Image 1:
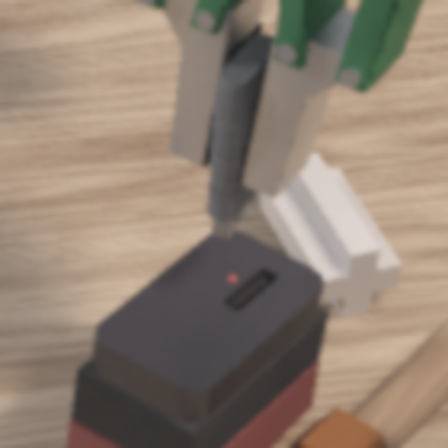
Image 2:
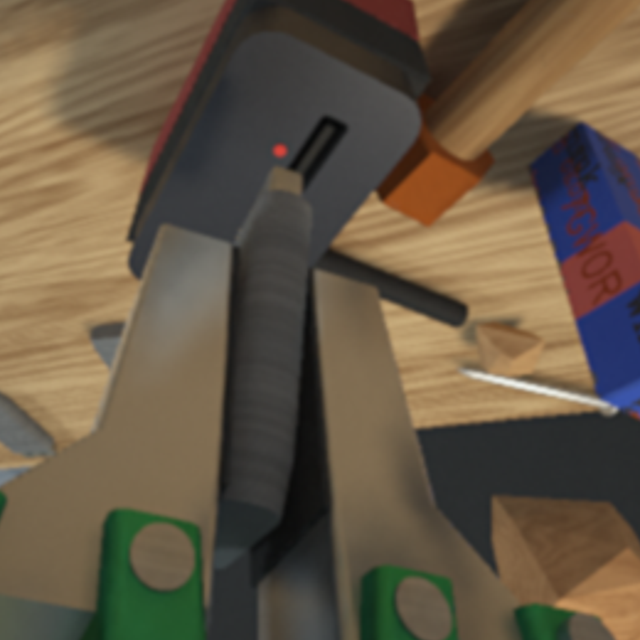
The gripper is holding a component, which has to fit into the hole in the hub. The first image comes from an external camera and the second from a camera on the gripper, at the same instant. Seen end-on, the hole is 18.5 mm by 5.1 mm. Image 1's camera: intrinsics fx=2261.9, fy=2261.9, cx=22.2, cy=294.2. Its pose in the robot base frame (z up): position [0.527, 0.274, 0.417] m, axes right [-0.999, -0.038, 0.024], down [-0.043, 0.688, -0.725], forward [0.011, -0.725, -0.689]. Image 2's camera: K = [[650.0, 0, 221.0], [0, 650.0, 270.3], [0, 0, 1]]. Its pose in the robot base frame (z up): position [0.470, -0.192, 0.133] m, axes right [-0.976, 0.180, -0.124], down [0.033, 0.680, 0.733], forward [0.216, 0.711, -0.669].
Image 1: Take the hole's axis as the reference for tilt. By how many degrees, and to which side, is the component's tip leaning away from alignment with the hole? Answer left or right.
4 degrees, right

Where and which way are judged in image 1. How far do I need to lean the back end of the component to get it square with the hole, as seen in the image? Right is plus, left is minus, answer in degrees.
4°

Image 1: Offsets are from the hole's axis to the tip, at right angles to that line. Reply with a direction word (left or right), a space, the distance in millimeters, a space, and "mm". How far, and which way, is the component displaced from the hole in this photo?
left 6.6 mm

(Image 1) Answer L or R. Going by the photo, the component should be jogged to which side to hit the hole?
R

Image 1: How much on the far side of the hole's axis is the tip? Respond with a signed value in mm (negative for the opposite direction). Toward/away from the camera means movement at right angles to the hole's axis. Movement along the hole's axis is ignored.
+3.1

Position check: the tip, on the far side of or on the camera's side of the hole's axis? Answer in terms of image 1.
Far side

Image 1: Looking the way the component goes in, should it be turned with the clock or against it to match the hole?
With it

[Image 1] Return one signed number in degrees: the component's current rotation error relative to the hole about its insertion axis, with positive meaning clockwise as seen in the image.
-7

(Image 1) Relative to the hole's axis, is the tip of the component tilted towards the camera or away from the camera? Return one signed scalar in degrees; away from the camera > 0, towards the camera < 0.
+5

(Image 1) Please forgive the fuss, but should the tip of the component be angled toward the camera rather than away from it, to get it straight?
Yes
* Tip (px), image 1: [236, 215]
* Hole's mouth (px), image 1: [250, 289]
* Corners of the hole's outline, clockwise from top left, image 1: [220, 302], [262, 267], [280, 276], [238, 311]
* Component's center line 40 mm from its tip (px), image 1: [248, 82]
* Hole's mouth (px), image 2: [308, 162]
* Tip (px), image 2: [265, 213]
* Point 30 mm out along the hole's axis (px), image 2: [310, 285]
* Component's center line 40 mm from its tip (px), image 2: [228, 472]
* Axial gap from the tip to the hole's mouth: 18.5 mm
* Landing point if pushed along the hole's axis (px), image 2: [269, 145]
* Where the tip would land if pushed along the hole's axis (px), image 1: [225, 276]

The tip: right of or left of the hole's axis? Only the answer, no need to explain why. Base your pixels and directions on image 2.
Left

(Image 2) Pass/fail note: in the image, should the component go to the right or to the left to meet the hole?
To the right
